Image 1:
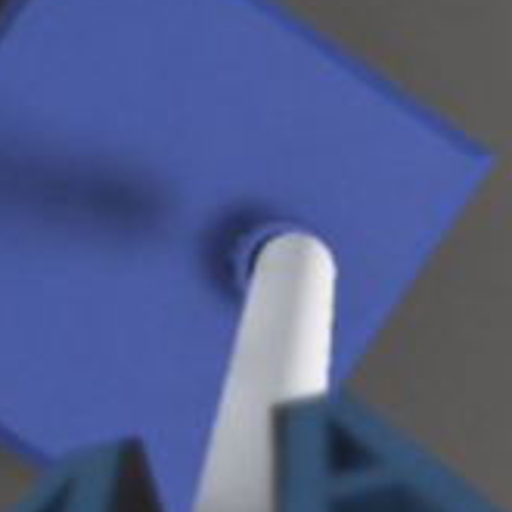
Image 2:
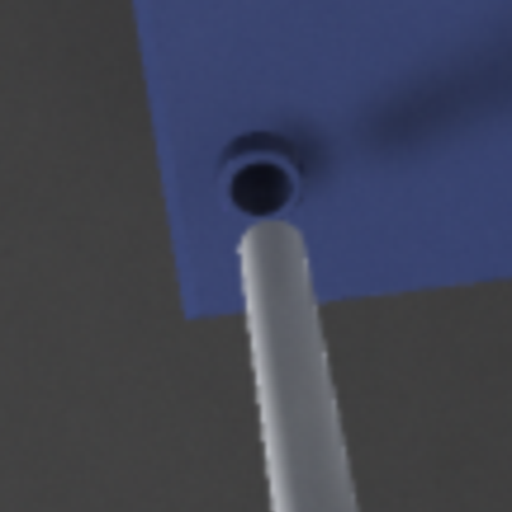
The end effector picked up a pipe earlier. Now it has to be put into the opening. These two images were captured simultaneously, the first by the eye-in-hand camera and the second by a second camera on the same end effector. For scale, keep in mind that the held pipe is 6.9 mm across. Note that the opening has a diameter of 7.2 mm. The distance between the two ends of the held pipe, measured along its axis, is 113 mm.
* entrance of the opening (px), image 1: (285, 270)
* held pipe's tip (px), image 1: (294, 271)
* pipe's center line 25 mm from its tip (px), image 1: (285, 328)
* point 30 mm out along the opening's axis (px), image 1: (314, 289)
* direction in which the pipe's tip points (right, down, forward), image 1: [0.04, -0.22, 0.97]
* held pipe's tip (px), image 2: (272, 249)
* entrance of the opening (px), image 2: (261, 189)
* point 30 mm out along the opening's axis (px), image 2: (278, 341)
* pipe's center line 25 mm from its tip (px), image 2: (288, 348)
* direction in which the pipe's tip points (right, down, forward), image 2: [-0.15, -0.46, 0.87]
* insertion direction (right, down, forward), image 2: [-0.14, -0.61, 0.78]
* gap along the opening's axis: 12 mm
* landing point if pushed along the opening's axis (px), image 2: (265, 191)
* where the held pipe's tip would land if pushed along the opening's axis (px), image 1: (283, 264)
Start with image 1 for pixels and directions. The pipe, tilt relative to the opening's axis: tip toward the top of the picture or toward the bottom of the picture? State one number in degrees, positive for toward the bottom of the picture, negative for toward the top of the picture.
-7
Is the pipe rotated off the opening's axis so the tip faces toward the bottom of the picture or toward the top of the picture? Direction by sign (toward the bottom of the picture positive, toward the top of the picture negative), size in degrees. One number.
-7
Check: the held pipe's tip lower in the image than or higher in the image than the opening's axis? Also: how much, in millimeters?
1 mm higher
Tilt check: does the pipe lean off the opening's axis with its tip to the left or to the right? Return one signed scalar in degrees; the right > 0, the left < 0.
6
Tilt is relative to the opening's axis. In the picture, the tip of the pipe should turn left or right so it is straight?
left
